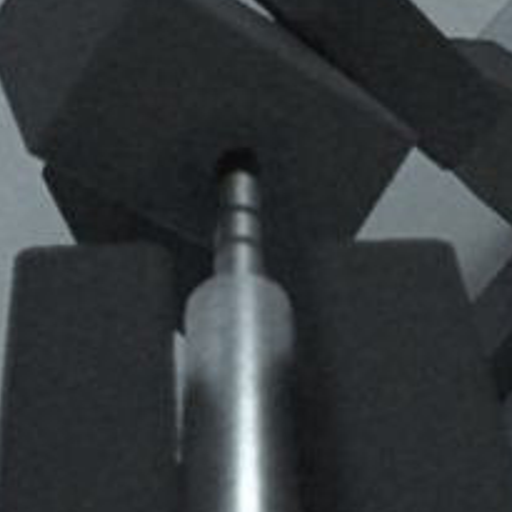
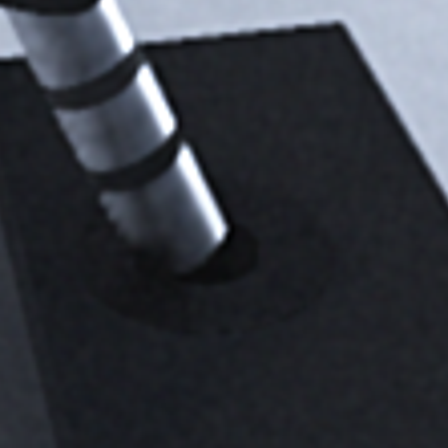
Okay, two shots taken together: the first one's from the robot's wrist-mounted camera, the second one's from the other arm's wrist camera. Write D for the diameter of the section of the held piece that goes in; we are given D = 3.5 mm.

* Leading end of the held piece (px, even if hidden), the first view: (239, 187)
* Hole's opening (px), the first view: (236, 170)
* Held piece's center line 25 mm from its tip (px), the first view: (239, 443)
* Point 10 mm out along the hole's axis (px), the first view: (278, 222)
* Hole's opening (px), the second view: (206, 252)
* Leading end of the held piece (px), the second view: (183, 253)
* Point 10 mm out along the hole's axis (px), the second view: (210, 8)
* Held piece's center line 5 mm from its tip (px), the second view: (128, 142)
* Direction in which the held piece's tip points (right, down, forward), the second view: [0.37, 0.83, 0.42]
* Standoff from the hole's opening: 0.6 mm
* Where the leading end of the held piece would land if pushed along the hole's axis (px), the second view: (183, 267)
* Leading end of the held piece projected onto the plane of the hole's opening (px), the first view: (237, 184)
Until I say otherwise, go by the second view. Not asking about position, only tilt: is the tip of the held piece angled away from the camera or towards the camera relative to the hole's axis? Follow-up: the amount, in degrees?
Towards, 1°
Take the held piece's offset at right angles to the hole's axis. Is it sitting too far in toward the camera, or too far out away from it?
Too far in toward the camera
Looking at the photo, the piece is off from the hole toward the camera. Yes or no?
Yes
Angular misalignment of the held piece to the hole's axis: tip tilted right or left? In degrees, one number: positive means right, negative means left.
+23
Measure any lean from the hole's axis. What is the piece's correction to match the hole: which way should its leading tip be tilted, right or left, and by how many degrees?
Left, 23 degrees
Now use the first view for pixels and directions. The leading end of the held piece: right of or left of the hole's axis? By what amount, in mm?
0.0 mm
